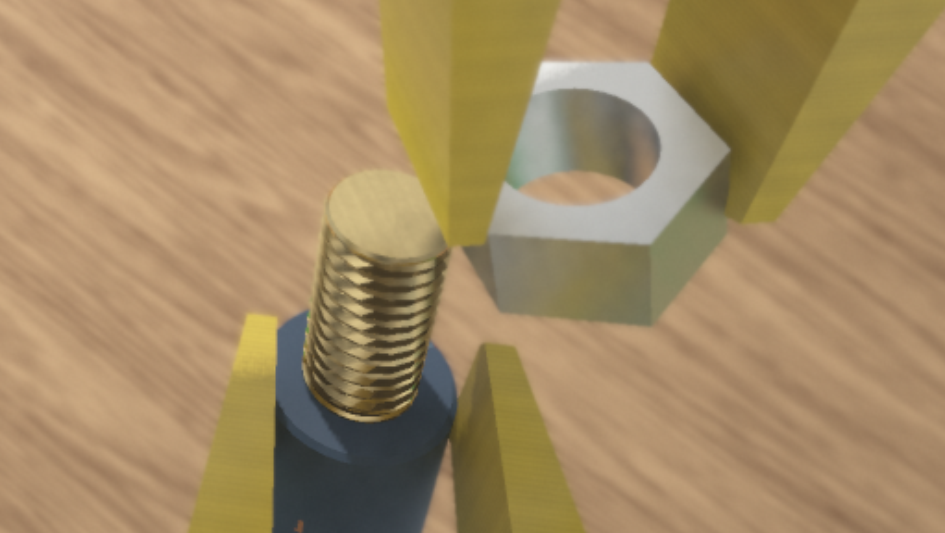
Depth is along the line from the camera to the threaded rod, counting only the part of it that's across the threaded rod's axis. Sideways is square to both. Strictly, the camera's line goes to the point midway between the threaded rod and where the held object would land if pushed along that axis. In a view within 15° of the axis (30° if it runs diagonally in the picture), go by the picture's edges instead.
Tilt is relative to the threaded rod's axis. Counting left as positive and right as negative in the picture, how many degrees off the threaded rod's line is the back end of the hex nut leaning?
14°
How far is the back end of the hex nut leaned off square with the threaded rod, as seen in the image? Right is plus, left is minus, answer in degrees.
-14°
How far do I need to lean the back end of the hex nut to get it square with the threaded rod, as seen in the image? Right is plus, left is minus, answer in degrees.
14°
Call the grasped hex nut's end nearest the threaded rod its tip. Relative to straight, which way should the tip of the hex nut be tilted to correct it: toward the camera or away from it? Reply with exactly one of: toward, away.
toward
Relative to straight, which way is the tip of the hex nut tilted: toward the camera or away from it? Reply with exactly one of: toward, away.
away
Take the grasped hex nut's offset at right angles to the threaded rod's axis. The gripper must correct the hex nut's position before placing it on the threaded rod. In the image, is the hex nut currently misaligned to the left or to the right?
To the right
